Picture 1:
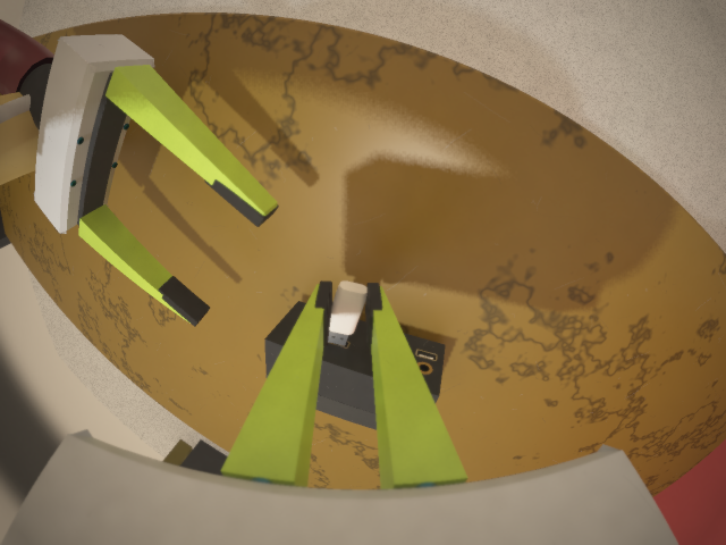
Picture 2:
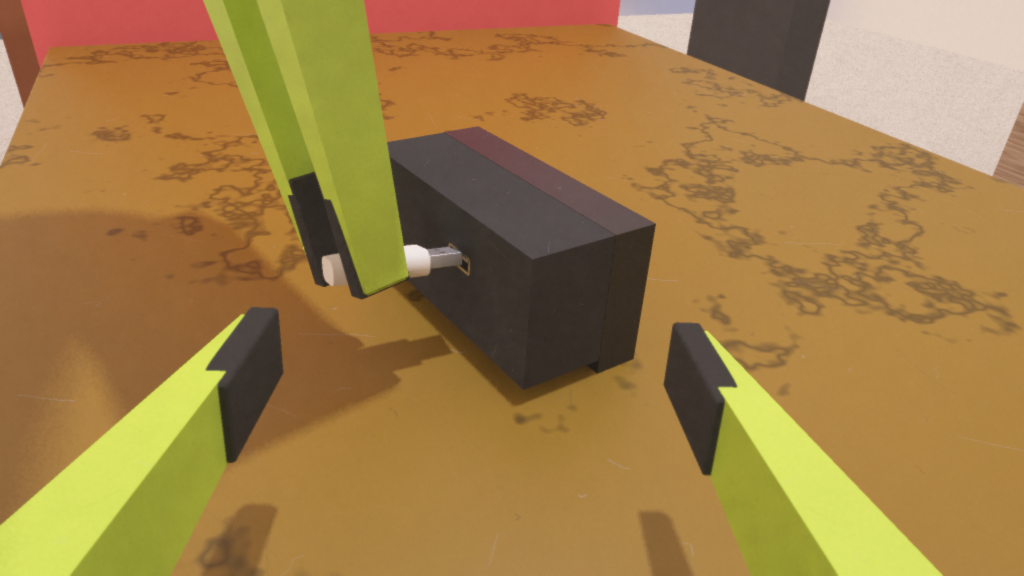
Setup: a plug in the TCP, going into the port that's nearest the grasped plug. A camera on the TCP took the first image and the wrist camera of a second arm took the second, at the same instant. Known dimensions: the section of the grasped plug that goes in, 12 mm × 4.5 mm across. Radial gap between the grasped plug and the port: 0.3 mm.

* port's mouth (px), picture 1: [338, 342]
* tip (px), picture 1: [335, 341]
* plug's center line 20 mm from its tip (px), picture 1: [343, 318]
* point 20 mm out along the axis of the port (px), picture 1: [342, 317]
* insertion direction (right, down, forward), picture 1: [-0.16, 0.87, 0.47]
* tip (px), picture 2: [455, 255]
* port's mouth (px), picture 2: [459, 259]
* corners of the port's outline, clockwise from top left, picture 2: [450, 245], [468, 260], [468, 273], [450, 257]
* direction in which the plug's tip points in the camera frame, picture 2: [0.89, -0.13, 0.43]
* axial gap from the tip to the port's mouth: 2.1 mm
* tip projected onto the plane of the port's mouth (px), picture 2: [460, 254]
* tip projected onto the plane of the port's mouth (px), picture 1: [335, 343]

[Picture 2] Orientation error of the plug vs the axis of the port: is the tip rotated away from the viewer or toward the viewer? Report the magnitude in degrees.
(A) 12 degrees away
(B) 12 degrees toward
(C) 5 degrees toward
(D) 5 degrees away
C

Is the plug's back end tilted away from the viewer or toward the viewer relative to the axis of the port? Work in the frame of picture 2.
away

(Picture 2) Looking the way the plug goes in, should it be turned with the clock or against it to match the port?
With it

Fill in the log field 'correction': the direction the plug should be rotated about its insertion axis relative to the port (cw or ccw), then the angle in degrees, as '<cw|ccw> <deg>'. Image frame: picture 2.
cw 17

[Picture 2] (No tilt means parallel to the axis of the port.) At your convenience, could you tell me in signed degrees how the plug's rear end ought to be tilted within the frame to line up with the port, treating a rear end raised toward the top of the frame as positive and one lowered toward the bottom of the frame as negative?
-8°

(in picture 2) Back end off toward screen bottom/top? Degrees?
Toward screen top, 8°

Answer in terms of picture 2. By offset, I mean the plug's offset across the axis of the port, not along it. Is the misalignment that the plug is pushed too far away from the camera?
No

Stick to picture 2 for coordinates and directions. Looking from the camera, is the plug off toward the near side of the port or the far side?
Near side

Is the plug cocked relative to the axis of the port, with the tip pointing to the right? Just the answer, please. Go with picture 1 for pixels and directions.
no
